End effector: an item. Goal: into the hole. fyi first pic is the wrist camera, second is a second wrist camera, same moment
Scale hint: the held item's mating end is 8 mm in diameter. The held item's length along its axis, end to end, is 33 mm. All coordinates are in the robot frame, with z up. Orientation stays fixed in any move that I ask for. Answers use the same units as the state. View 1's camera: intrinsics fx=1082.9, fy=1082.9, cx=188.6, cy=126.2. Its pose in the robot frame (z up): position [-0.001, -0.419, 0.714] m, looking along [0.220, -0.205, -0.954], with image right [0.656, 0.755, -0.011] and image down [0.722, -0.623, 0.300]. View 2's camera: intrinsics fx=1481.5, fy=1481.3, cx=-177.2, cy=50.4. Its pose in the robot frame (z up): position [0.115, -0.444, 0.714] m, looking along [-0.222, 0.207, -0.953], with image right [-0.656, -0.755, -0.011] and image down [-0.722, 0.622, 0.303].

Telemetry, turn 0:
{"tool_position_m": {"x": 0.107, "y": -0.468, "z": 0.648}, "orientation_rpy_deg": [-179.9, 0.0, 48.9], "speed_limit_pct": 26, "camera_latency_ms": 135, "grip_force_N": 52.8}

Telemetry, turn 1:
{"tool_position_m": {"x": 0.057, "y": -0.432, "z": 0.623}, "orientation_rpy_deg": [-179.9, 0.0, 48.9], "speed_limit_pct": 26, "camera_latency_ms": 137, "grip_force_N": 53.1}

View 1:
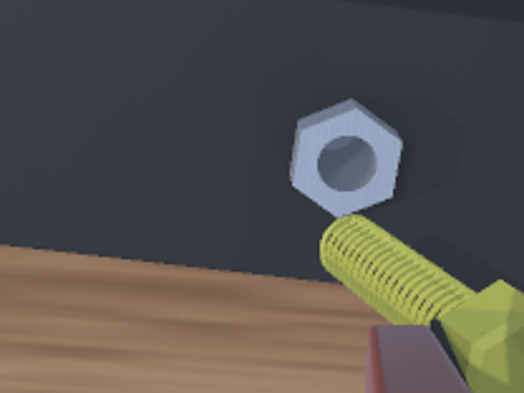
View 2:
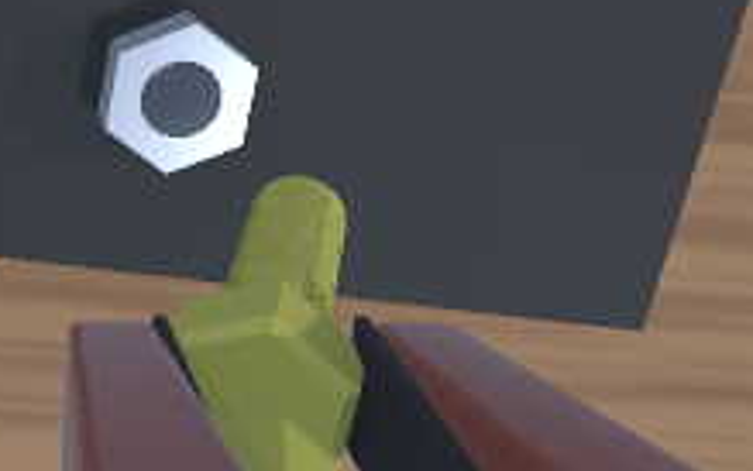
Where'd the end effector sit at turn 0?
{"x": 0.107, "y": -0.468, "z": 0.648}

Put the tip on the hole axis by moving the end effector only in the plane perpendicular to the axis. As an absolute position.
{"x": 0.060, "y": -0.429, "z": 0.623}
